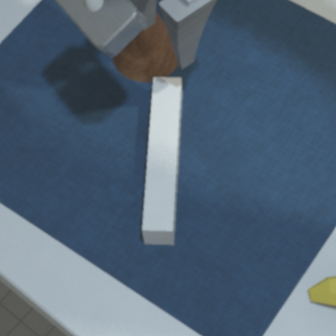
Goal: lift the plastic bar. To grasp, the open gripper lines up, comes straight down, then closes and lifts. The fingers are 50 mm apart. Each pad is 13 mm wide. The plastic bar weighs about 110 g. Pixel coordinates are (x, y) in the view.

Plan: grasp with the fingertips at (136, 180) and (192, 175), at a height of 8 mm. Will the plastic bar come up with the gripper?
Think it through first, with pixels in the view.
Way in: clear.
The fingers overlap it by 21 mm from their tips.
Width at the pads: 28 mm
Once gripped, the pads press on it head-on.
Weight: about 110 g
Center of mass: (163, 158), 17 mm horizontally from the middle of where it's gripped
The pads can hold that.
Answer: Yes
